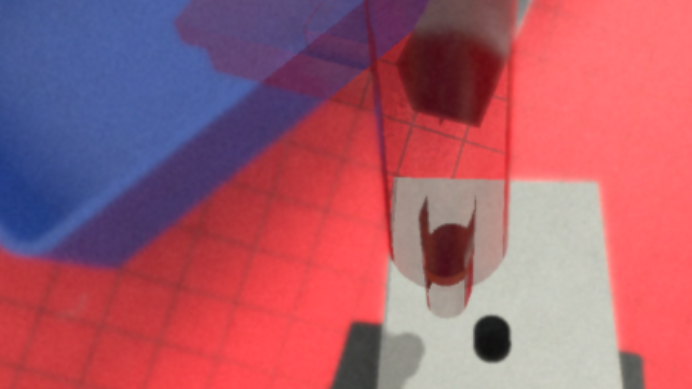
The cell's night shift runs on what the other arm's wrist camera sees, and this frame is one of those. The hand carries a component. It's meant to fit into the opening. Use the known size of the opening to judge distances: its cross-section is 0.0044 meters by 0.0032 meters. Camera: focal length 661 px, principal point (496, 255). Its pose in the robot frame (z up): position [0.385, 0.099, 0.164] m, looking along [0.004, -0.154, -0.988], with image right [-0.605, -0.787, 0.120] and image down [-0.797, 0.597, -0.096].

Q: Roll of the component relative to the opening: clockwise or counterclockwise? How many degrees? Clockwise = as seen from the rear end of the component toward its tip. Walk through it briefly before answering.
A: Across its tip, its midline runs from (430, 288) to (469, 299)
Matched to the opening, that would run from (429, 293) to (470, 294)
So it's rolled about 18° clockwise
Answer: clockwise, 18 deg

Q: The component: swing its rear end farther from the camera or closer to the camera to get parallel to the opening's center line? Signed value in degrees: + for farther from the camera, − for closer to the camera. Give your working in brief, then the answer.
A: Tip at (449, 293)
20 mm back along its center line: (444, 95)
If it were straight, that would be at (447, 97)
The difference has a component of 2.1 px farther from the camera
At about 15.76 px/mm, that's 2.1 / 15.76 = 0.1 mm
Its rear end leans asin(0.1 / 20) = 0° that way
Answer: 0

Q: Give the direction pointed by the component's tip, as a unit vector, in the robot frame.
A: [-0.38, 0.21, -0.90]

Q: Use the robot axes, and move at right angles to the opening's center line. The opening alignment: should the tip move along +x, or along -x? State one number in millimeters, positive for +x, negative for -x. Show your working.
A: Move right ≈ 3.5 mm, along [-0.65, -0.76, 0.08]
Move farther from the camera ≈ 0.3 mm, along [0.67, -0.62, -0.42]
x: 3.5 × -0.65 + 0.3 × 0.67 = -2.1 mm
Answer: -2.1

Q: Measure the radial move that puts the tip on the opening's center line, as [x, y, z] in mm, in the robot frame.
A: [-2.0, -2.8, 0.1]

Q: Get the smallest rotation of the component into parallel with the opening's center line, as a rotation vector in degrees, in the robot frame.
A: [0, -1, 0]

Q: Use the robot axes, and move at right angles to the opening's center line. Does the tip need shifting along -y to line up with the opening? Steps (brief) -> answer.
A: Move right ≈ 3.5 mm, along [-0.65, -0.76, 0.08]
Move farther from the camera ≈ 0.3 mm, along [0.67, -0.62, -0.42]
y: 3.5 × -0.76 + 0.3 × -0.62 = -2.8 mm
Answer: yes

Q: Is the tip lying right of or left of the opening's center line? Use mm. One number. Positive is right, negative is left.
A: -3.5

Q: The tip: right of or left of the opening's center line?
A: left
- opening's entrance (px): (492, 338)
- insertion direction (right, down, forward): [-0.05, 0.51, 0.86]
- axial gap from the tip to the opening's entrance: 8.4 mm
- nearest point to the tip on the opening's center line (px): (497, 292)
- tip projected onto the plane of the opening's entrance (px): (450, 340)
